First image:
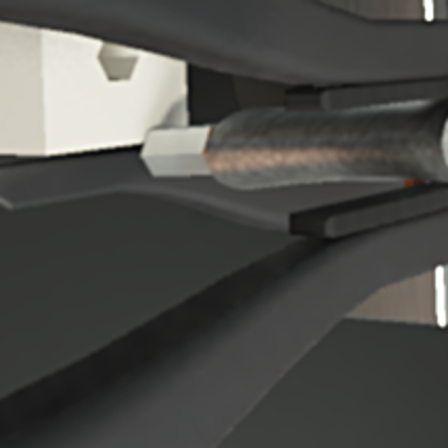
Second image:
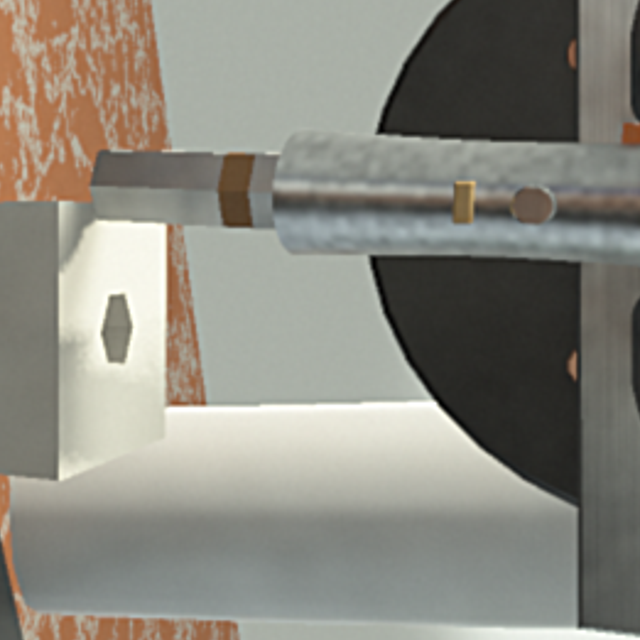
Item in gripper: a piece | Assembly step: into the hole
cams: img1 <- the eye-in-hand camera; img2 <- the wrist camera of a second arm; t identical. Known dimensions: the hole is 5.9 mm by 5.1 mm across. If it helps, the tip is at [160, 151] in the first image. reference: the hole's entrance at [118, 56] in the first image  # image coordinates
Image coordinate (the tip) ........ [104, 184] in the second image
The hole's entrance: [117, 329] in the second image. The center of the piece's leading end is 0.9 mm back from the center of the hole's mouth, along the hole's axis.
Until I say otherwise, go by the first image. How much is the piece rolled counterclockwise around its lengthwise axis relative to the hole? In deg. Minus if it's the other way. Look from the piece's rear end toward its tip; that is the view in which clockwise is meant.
2.5
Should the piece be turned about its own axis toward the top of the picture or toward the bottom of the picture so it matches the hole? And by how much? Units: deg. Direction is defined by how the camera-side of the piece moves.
up, 2.5°
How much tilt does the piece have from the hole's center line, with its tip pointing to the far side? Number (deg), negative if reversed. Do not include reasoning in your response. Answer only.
1.9
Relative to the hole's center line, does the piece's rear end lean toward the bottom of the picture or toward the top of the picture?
up
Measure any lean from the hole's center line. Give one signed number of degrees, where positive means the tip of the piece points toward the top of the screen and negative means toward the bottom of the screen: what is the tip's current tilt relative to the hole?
-2.3
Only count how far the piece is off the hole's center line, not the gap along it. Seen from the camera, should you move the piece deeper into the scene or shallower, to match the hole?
Shallower
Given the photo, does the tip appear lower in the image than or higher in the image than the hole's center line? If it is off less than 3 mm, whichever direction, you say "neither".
lower
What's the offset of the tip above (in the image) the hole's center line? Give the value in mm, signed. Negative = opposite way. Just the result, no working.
-9.9
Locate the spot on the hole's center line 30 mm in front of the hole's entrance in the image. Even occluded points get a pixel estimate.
[358, 46]
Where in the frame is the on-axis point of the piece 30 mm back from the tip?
[391, 141]
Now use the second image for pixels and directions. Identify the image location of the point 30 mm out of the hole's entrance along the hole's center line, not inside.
[578, 351]
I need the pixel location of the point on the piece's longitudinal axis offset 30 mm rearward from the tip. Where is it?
[588, 202]
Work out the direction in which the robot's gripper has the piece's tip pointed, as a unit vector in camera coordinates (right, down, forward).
[-0.89, -0.04, 0.45]
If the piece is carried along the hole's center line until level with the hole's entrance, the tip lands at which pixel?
[91, 184]
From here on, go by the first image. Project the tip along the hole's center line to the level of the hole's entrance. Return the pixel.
[153, 151]
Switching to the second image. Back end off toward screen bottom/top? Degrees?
Toward screen bottom, 2.4°
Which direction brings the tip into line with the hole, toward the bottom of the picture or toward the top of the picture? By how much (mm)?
down, 10.0 mm
